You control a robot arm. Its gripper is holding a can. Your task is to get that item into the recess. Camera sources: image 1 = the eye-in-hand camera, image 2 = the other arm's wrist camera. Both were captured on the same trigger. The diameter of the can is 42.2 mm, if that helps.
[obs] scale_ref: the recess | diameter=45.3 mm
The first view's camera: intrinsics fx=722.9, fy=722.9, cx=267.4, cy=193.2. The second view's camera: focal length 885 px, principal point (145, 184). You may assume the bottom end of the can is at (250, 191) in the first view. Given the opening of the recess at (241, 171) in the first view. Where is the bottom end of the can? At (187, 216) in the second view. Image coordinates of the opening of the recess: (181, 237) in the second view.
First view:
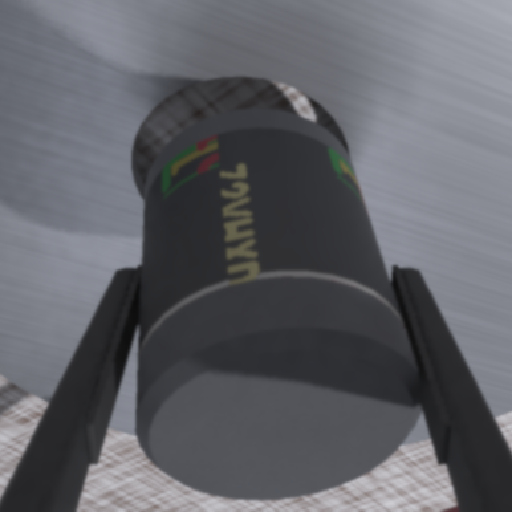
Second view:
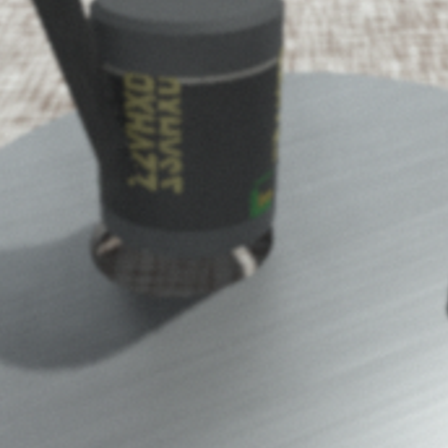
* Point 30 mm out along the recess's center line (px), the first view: (236, 278)
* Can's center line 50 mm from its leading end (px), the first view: (279, 404)
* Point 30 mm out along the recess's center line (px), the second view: (171, 130)
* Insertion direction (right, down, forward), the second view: [0.10, 0.84, 0.54]
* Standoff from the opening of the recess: 5.5 mm
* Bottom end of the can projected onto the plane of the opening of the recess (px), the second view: (189, 234)
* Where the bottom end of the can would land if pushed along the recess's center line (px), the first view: (251, 174)

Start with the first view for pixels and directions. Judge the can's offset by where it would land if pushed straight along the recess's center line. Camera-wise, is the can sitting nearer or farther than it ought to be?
farther

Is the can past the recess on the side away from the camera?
Yes

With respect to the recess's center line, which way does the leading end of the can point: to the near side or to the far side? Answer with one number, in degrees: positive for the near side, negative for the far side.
-1

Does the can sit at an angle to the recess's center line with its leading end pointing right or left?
Left

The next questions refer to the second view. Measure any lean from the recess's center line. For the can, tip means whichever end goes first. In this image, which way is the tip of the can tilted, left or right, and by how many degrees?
Left, 4 degrees

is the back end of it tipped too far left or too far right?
right
